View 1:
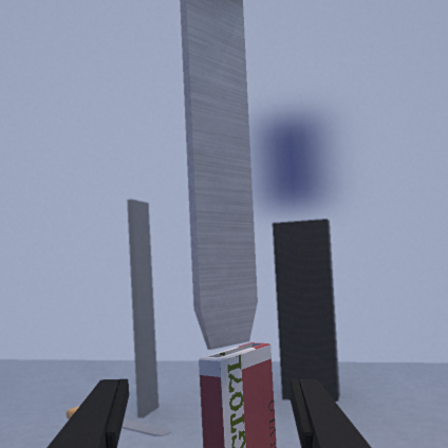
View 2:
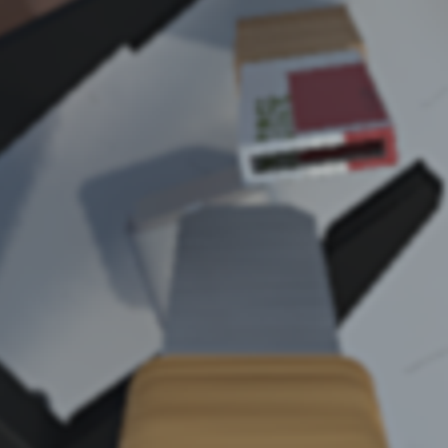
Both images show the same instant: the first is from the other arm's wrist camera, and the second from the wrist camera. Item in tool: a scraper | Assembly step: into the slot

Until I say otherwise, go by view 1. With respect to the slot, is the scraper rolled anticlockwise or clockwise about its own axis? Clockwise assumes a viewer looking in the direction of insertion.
clockwise
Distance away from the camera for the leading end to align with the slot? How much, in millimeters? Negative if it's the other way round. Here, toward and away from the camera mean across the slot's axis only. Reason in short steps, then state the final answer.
Leading end at (229, 345), slot at (236, 349)
Gap along the axis ≈ 2.9 mm
Pushed straight in, it lands at (230, 359)
Its miss has a component of 9.6 px nearer to the camera
Scale that way ≈ 0.85 px/mm
Offset = 9.6 / 0.85 = 11.3 mm
Answer: 11.3
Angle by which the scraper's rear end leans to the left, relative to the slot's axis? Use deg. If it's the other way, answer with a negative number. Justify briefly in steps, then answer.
Leading end at (229, 345)
50 mm back along its center line: (217, 98)
If it were straight, that would be at (216, 98)
The difference has a component of 1.7 px to the right
At about 4.93 px/mm, that's 1.7 / 4.93 = 0.3 mm
Its rear end leans asin(0.3 / 50) = 0° that way
Answer: 0
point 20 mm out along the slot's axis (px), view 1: (231, 259)
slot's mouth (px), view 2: (318, 156)
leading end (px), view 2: (246, 207)
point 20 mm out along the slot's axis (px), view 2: (324, 189)
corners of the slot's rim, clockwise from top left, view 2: (249, 155), (385, 137), (387, 157), (251, 175)
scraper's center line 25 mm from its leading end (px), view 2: (248, 257)
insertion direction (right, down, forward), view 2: [-0.01, -0.15, 0.99]
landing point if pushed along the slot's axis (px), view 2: (246, 202)
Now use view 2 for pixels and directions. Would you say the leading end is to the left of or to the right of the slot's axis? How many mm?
left, 9.5 mm
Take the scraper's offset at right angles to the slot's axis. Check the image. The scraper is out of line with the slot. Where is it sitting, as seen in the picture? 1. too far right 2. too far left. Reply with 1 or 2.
2
